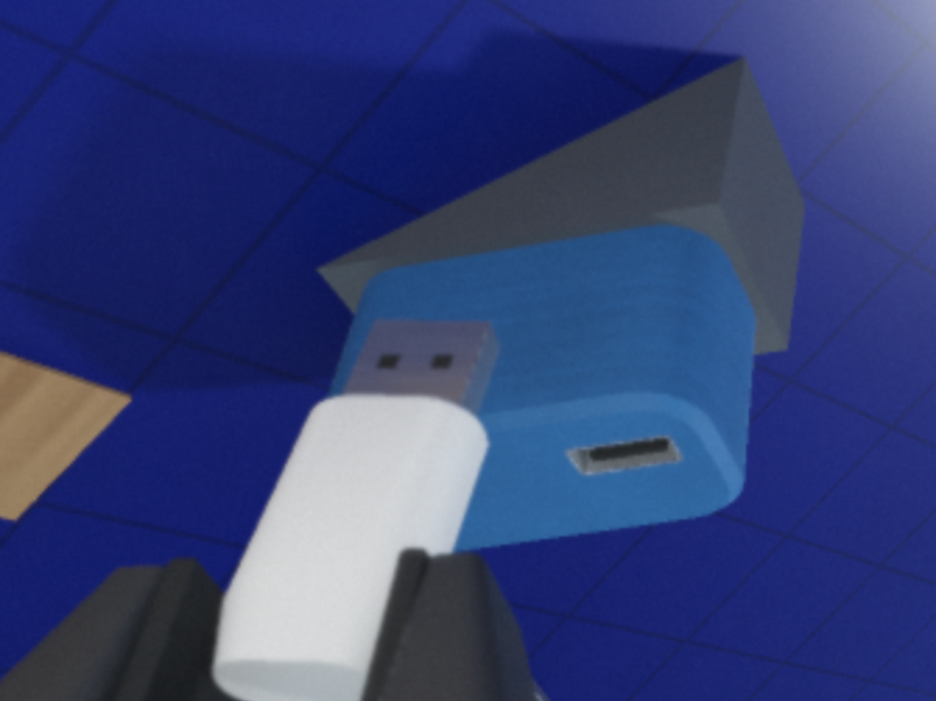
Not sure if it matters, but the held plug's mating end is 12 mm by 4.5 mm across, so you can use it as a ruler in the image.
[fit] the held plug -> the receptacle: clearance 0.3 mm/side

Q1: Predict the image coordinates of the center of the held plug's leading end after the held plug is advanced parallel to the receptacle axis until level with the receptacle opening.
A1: [448, 296]
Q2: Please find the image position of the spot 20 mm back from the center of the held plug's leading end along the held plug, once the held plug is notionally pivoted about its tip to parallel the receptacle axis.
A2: [392, 502]
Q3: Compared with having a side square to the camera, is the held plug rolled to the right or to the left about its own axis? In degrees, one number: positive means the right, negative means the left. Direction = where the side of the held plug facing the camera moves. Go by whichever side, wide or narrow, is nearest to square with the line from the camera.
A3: -28
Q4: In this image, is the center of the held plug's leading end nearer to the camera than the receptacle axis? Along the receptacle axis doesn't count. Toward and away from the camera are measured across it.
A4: yes
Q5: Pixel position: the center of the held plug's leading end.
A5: [438, 333]
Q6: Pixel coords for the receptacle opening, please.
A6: [624, 455]
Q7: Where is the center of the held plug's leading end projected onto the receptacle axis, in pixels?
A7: [619, 490]
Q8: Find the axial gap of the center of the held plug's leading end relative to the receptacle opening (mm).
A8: 5.0
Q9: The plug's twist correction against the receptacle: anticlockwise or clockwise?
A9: The twist correction is anticlockwise.
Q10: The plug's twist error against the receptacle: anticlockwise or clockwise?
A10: The twist error is clockwise.
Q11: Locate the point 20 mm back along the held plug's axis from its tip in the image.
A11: [373, 496]
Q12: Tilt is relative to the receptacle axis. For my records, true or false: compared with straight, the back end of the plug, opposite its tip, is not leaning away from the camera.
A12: True
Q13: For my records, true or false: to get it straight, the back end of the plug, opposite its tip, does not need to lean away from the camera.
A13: False
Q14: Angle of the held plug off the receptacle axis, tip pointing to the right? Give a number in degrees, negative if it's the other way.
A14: 5
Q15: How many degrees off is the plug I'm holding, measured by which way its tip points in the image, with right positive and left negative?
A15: 5°
